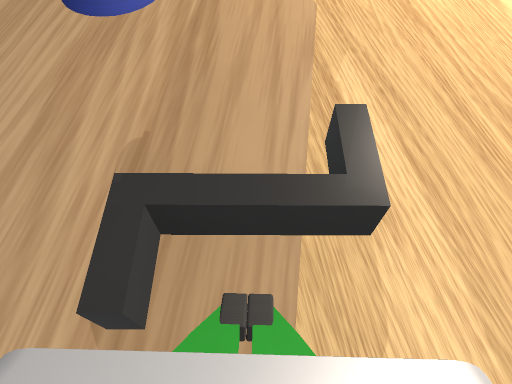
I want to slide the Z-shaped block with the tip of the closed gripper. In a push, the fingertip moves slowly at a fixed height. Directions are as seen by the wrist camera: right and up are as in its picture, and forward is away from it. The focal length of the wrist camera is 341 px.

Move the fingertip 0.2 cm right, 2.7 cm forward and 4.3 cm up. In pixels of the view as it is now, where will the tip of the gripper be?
[252, 193]

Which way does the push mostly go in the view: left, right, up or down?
up

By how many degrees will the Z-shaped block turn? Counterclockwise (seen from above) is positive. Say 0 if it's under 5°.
0
